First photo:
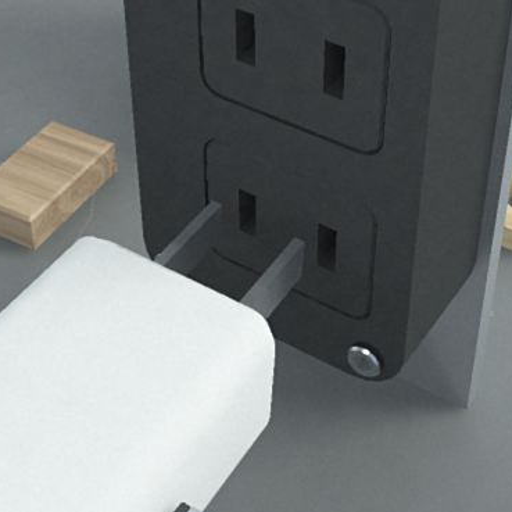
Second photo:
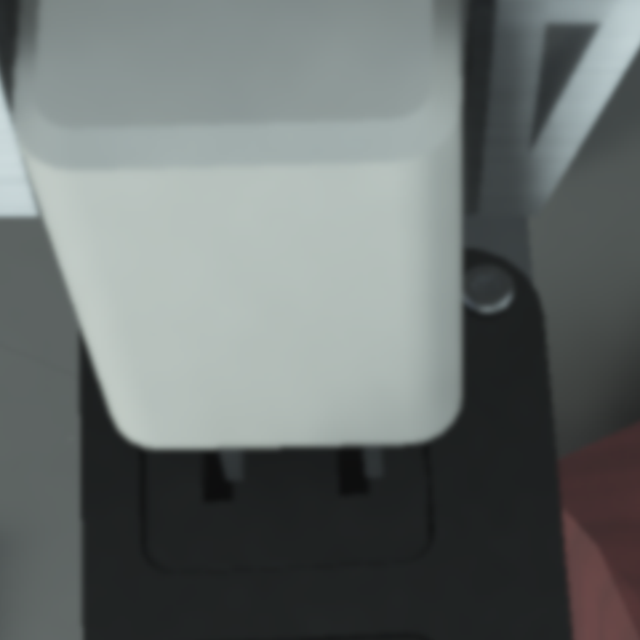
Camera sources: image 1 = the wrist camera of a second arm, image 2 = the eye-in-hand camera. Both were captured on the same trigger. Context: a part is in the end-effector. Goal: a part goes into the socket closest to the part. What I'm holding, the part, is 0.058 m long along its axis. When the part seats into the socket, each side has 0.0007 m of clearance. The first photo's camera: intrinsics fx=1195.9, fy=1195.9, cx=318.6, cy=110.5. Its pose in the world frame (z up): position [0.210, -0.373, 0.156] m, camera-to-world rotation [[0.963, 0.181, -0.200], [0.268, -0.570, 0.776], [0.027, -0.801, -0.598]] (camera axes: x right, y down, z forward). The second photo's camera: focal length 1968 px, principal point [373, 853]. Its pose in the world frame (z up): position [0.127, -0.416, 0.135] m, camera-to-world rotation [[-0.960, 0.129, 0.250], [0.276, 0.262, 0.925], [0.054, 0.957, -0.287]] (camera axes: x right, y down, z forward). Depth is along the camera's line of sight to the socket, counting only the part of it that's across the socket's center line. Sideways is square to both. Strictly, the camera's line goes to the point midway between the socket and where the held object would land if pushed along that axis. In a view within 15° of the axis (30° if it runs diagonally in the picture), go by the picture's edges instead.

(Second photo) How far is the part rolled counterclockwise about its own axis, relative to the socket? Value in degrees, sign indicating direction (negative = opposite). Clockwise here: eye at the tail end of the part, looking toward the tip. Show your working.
Across its tip, its midline runs from [228, 450] to [383, 447]
Matched to the socket, that would run from [228, 454] to [382, 443]
So it's rolled about 3° clockwise
Final answer: -3
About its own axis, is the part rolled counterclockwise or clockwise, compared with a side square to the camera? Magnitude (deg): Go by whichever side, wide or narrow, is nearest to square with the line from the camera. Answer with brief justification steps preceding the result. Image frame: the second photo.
Across its tip, its midline runs from [228, 450] to [383, 447]
Square to the camera, that would run from [228, 461] to [382, 436]
So it's rolled about 9° clockwise
Final answer: clockwise, 9°
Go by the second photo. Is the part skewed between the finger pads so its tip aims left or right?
right
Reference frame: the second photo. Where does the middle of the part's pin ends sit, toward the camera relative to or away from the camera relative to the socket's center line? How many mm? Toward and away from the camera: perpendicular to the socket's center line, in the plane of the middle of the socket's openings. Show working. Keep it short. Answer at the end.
The second photo: tip at [305, 448], socket at [284, 461]
The first photo: tip at [258, 236], socket at [286, 230]
Let g be the gap along the axis, d the offset away from the second photo's camera, and s the offset to the right in the second photo
s ≈ 2.0 mm
In the second photo it looks 1.0 mm out along the axis: 0.47 g + 0.88 d - 0.01 s = 1.0
In the first photo it looks 3.1 mm out along the axis: 0.78 g + 0.53 d + 0.33 s = 3.1
Solving: g = 3.7 mm, d = -0.8 mm
Final answer: toward, 0.8 mm
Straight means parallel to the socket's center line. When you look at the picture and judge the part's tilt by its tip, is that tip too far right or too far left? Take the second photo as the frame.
The tip is too far right.
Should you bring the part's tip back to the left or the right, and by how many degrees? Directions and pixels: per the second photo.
The left, 2°
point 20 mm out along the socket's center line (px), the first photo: [198, 322]
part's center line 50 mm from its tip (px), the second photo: [248, 91]
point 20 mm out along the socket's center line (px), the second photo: [273, 347]
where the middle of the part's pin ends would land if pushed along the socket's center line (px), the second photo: [306, 468]
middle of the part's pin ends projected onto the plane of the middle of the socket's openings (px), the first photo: [273, 220]
